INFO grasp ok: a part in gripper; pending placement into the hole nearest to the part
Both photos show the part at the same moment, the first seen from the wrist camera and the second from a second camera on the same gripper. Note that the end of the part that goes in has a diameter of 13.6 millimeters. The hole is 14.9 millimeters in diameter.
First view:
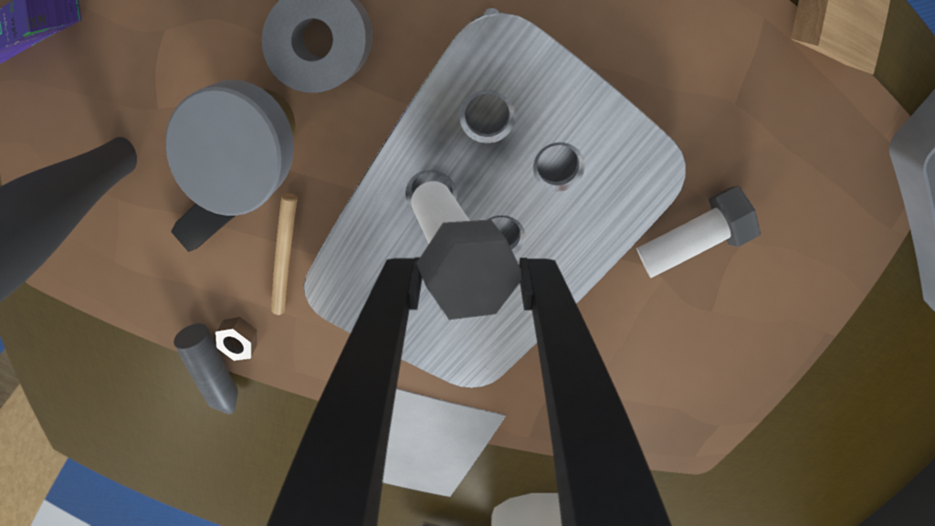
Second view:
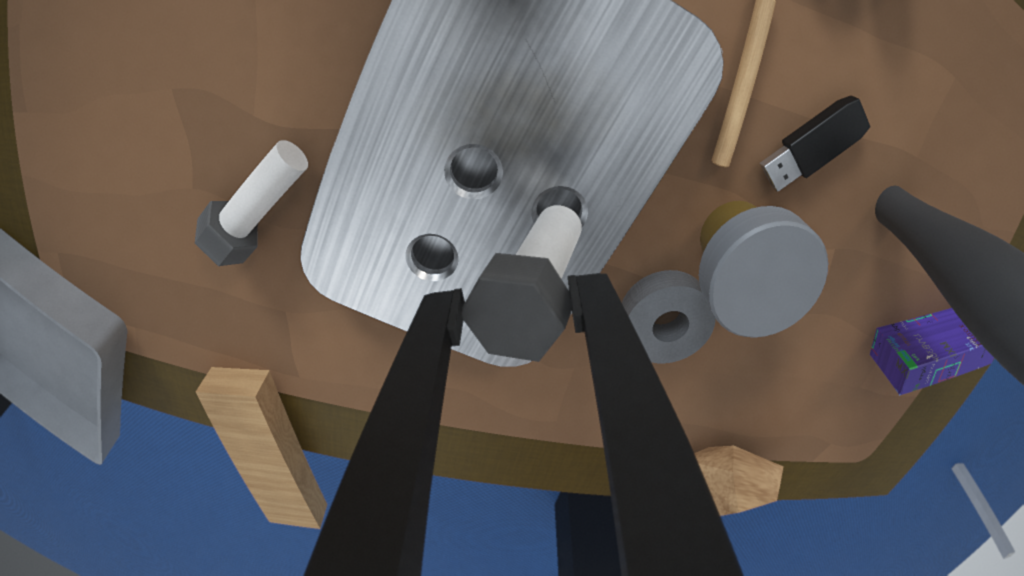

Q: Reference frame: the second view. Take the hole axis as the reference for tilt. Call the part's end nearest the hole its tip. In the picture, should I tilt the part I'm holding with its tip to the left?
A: Yes

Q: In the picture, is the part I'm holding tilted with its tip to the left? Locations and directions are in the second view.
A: No

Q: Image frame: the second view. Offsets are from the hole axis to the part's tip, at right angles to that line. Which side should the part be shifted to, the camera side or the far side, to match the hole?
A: The camera side, 1.0 mm.

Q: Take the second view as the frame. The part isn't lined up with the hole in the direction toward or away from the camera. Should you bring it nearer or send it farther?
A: Nearer
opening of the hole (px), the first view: (431, 194)
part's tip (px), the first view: (431, 200)
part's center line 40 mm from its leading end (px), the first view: (465, 261)
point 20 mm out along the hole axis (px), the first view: (426, 219)
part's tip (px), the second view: (559, 225)
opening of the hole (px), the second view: (559, 212)
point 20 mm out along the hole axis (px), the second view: (565, 240)
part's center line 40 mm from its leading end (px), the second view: (522, 298)
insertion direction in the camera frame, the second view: [0.01, -0.53, 0.85]
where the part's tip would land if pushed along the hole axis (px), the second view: (557, 215)
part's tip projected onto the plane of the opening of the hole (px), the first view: (433, 191)
